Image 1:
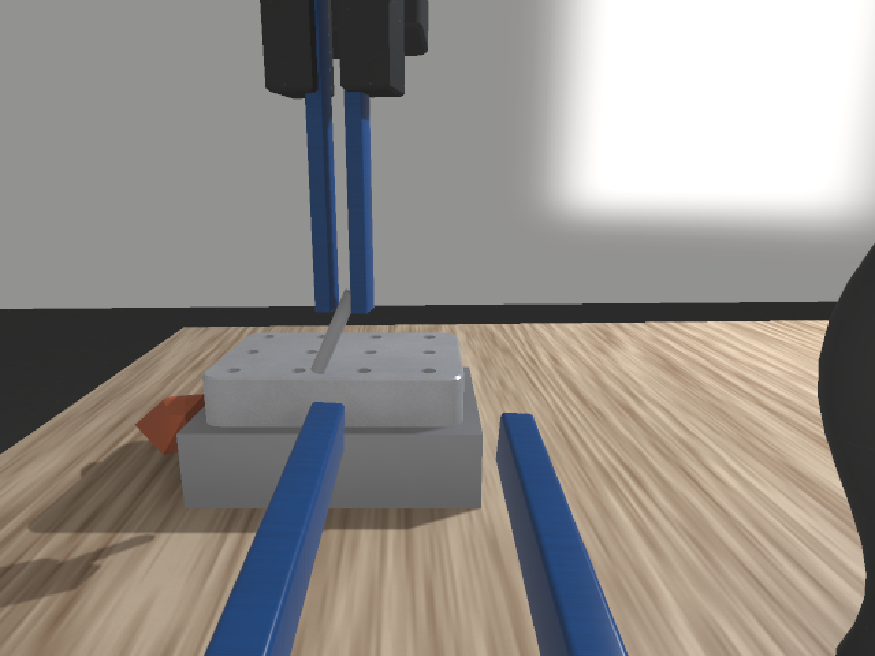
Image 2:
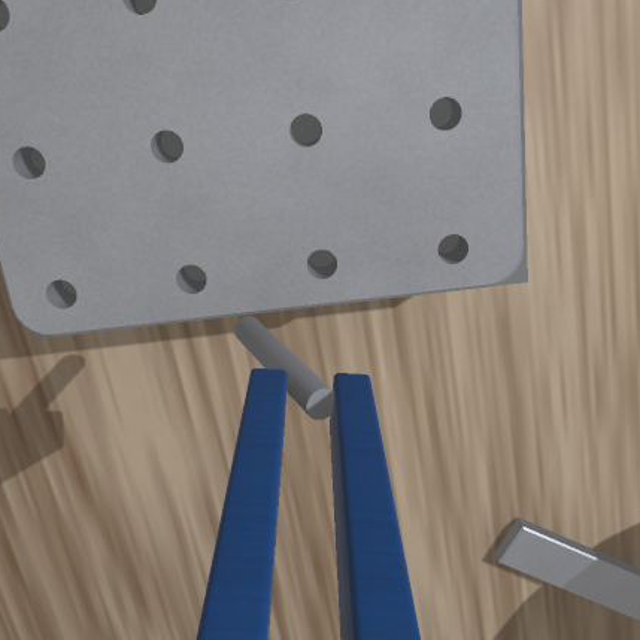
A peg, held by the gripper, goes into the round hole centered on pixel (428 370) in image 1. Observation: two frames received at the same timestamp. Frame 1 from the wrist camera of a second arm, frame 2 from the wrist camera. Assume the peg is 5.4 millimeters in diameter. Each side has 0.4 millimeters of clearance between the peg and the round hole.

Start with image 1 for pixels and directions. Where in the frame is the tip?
(317, 370)
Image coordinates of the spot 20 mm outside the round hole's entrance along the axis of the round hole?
(428, 322)
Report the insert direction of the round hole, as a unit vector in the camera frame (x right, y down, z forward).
[-0.01, 0.97, 0.25]
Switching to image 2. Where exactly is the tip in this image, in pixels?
(247, 329)
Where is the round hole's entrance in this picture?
(453, 249)
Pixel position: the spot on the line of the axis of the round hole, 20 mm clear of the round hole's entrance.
(477, 278)
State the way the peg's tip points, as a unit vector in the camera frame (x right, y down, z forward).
[-0.44, -0.28, 0.85]
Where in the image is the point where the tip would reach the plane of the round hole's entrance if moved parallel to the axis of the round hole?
(248, 322)
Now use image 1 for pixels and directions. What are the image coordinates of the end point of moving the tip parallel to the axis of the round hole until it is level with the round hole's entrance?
(318, 379)
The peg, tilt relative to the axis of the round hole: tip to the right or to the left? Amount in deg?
left, 24 deg
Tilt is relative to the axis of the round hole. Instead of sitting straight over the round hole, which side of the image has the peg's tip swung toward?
Left
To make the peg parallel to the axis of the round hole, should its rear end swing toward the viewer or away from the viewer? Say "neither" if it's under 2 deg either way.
away
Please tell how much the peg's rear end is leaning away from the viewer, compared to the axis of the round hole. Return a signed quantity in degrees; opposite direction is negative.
-6
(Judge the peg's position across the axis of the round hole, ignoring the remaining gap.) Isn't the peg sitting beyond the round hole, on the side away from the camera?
No
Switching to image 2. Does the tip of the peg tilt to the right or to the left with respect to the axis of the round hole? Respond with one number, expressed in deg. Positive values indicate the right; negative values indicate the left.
-24
